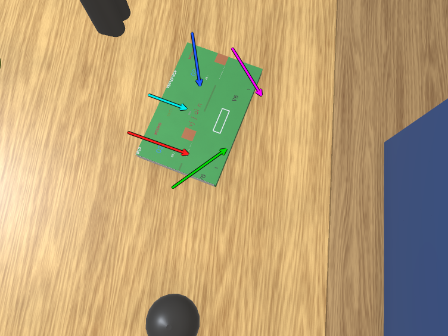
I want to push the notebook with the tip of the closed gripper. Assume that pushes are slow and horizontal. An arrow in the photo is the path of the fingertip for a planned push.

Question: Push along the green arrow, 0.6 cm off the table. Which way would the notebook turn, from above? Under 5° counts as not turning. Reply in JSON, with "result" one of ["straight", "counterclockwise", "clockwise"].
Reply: {"result": "counterclockwise"}
